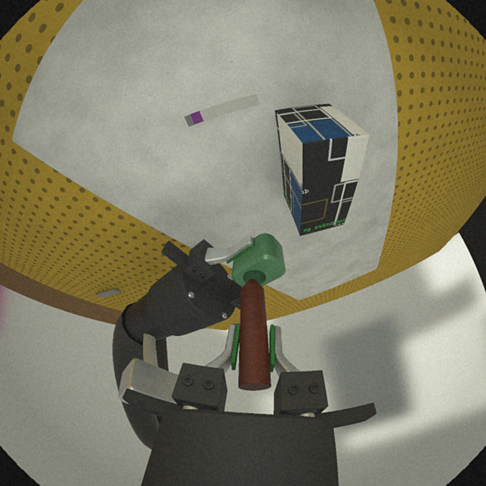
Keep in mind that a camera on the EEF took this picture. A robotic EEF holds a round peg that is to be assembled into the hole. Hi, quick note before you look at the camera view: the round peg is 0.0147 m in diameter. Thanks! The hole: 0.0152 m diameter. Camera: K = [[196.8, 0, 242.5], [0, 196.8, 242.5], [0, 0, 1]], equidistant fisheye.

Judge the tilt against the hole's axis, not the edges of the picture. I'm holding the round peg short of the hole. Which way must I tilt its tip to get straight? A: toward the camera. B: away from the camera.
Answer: A
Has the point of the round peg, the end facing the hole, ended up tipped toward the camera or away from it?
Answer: Away from it
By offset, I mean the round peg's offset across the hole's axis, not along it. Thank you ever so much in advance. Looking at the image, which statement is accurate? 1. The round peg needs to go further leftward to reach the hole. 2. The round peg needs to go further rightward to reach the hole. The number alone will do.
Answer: 2
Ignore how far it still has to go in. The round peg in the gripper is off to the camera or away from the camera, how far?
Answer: Away from the camera, 3 mm.
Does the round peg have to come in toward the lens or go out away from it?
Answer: in
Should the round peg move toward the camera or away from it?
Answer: toward
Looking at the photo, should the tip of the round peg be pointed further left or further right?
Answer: It should be pointed further right.
